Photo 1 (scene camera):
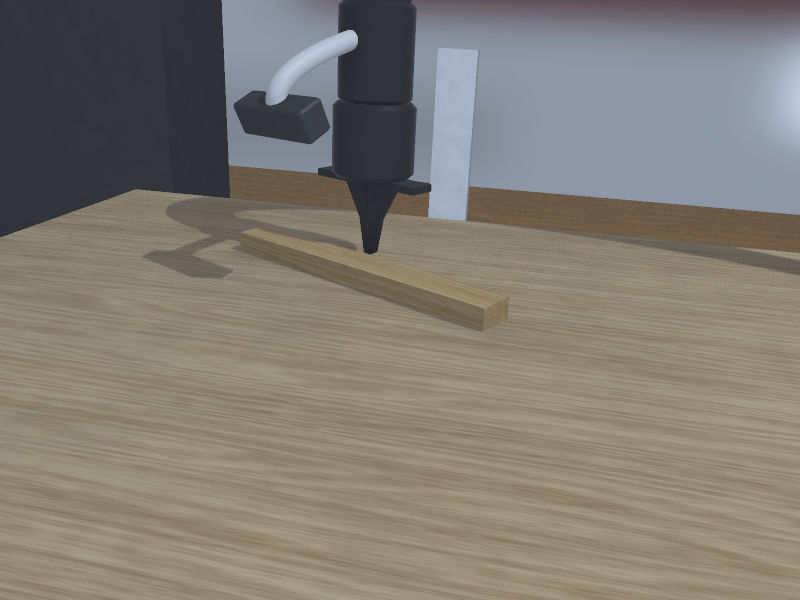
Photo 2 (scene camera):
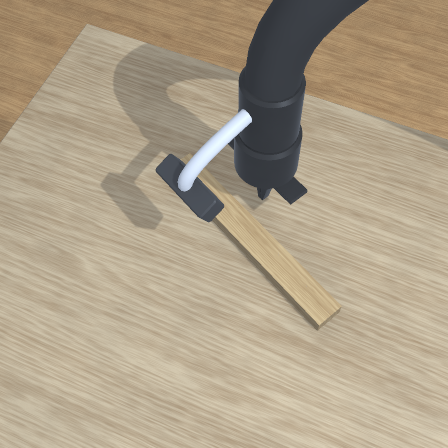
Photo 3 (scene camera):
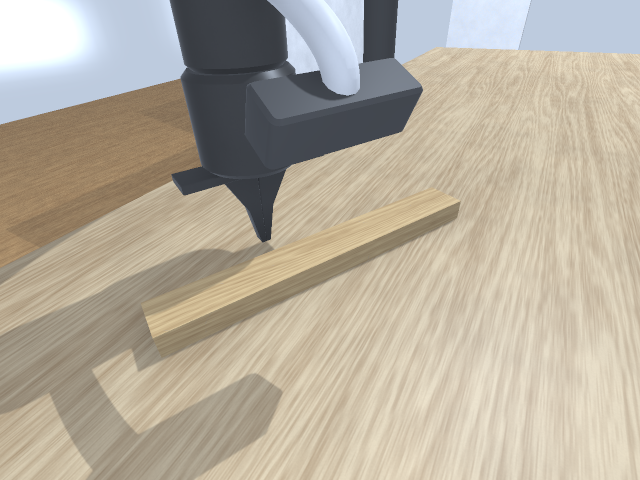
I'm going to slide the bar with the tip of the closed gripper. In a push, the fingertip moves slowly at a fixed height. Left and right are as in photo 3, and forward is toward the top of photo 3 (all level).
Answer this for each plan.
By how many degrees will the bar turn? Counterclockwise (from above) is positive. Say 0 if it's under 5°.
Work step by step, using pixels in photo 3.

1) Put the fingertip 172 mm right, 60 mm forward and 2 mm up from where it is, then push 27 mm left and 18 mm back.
Center of mass: [328, 252]
Path: [464, 192] to [438, 203]
The line of the push goes through the center of mass.
That leaves almost no lever to turn it.
Answer: 0
